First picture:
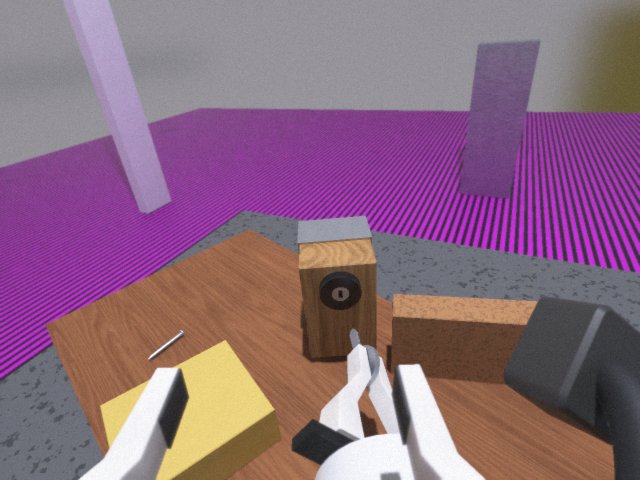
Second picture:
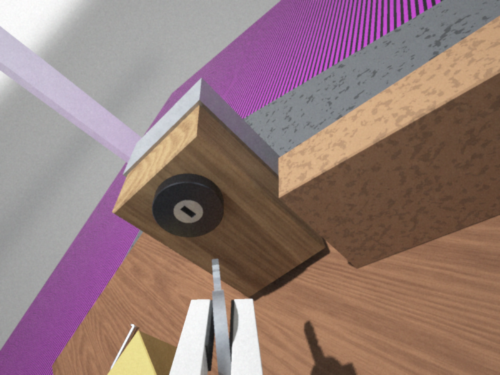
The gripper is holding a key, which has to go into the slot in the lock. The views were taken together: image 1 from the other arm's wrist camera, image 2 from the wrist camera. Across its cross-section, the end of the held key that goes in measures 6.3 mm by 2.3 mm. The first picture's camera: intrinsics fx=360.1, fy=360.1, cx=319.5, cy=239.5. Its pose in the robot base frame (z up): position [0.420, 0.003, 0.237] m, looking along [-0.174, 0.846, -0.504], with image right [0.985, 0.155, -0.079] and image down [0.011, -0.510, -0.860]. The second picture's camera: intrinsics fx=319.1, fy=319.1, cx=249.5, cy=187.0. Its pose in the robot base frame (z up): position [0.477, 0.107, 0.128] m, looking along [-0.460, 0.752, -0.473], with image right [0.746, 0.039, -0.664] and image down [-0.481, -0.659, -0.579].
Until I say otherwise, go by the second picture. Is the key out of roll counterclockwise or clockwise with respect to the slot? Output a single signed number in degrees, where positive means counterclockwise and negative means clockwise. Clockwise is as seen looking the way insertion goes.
-42

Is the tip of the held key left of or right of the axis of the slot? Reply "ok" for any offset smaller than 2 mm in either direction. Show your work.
Tip at [215, 260], slot at [188, 211]
Gap along the axis ≈ 25.7 mm
Pushed straight in, it lands at [214, 216]
Its miss has a component of 26.6 px right
Scale that way ≈ 2.36 px/mm
Offset = 26.6 / 2.36 = 11.3 mm
=> Right

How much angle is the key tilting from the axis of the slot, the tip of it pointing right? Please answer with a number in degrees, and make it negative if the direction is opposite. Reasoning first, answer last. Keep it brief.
Tip at [215, 260]
30 mm back along its center line: [221, 334]
If it were straight, that would be at [215, 338]
The difference has a component of 5.5 px right
At about 3.48 px/mm, that's 5.5 / 3.48 = 1.6 mm
Its tail end leans asin(1.6 / 30) = 3° that way, so its tip points left
=> -3

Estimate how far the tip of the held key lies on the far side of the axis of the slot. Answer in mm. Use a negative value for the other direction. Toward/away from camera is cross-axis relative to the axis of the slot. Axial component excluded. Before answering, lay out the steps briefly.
The second picture: tip at [215, 260], slot at [188, 211]
The first picture: tip at [353, 329], slot at [340, 294]
Let g be the gap along the axis, d the offset away from the second picture's camera, and s the offset to the right in the second picture
s ≈ 11.3 mm
In the second picture it looks 17.0 mm out along the axis: 0.62 g + 0.78 d - 0.05 s = 17.0
In the first picture it looks 5.6 mm across the axis (right is positive): -0.78 d + 0.63 s = 5.6
Solving: g = 25.9 mm, d = 1.9 mm
=> 1.9

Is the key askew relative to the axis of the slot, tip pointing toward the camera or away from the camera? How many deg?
4° away
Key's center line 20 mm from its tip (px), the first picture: [359, 353]
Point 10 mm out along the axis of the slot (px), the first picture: [341, 303]
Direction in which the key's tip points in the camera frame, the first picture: [-0.10, -0.49, 0.86]
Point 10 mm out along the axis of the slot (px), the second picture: [186, 227]
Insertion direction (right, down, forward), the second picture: [-0.10, -0.56, 0.82]
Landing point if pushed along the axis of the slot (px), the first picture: [349, 304]

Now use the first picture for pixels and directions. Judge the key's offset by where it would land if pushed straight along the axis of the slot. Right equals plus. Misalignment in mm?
5.4 mm

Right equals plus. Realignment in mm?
-5.4 mm
